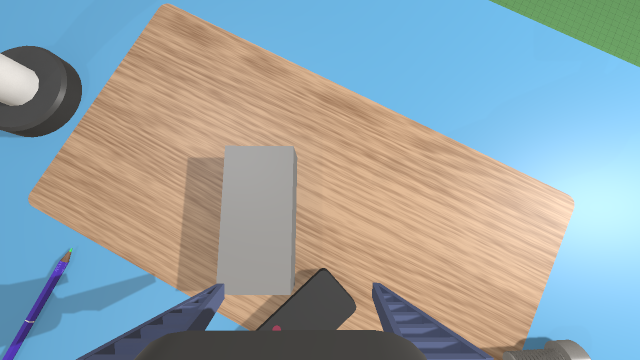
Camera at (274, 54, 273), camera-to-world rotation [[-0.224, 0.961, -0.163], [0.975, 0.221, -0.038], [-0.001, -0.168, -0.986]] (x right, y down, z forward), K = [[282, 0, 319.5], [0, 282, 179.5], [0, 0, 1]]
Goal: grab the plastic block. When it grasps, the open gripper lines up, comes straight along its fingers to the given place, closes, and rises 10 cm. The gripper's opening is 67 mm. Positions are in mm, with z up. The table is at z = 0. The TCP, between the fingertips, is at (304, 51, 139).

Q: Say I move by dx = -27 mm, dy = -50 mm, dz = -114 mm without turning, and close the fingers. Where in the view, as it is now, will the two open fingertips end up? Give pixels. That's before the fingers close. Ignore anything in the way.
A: (221, 217) and (298, 217)

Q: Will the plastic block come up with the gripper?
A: Yes.
